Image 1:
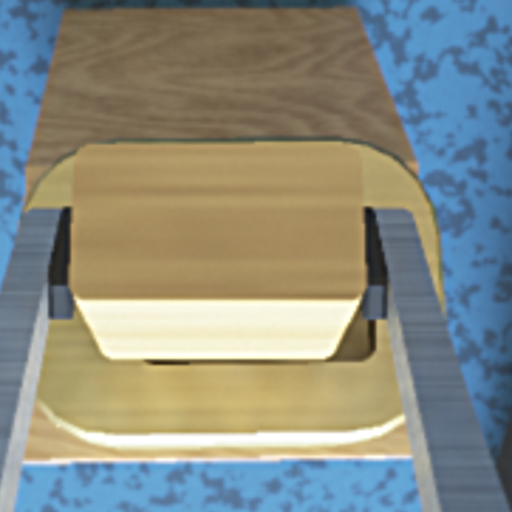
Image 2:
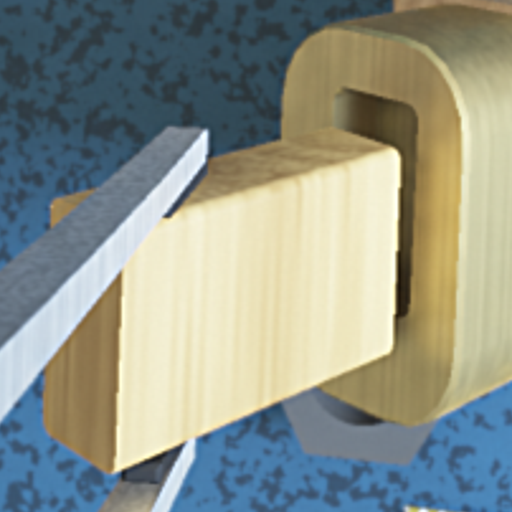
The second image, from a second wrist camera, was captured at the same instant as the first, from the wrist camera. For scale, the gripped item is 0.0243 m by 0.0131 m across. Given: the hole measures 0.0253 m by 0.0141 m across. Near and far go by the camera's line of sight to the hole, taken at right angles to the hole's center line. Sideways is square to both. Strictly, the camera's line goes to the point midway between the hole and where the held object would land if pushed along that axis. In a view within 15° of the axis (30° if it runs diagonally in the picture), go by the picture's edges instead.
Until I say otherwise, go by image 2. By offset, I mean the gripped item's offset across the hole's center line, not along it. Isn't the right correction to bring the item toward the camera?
Yes
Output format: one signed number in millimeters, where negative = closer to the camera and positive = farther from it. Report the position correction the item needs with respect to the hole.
-1.7
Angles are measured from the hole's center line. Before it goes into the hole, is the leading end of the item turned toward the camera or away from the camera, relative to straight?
toward
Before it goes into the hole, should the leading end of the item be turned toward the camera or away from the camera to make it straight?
away
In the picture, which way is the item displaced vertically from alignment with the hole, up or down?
Down
